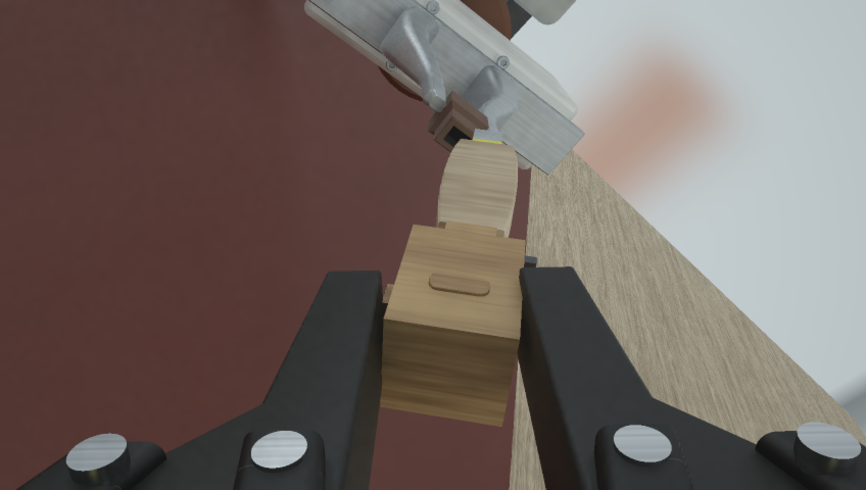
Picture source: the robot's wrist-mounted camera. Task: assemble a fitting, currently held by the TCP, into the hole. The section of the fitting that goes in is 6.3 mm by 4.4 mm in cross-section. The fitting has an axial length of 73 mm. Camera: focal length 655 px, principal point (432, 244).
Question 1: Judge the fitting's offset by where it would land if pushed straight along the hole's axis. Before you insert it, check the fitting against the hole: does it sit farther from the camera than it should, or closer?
Closer
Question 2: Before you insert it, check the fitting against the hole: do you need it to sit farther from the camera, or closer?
Farther
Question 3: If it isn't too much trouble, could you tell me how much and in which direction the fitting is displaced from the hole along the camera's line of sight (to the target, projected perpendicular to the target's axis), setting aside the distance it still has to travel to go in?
8.4 mm toward the camera
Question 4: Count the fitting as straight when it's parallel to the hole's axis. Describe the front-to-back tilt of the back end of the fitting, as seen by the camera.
Leaning away from the camera
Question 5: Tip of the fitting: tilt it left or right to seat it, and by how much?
Left by 7°
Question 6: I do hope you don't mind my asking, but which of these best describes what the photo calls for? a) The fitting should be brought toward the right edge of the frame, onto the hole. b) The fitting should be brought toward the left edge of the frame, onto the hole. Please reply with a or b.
b
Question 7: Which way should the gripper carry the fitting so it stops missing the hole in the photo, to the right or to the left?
It should carry it to the left.
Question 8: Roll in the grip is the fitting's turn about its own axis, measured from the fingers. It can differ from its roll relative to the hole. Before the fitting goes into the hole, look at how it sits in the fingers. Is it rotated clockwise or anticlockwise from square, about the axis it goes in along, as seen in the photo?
It's rotated clockwise from square.
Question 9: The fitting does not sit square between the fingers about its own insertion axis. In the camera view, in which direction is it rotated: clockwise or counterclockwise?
Clockwise
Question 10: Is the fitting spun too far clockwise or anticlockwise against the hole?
anticlockwise
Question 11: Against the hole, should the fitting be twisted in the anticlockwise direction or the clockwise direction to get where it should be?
clockwise
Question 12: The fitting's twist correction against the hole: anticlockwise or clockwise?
The twist correction is clockwise.
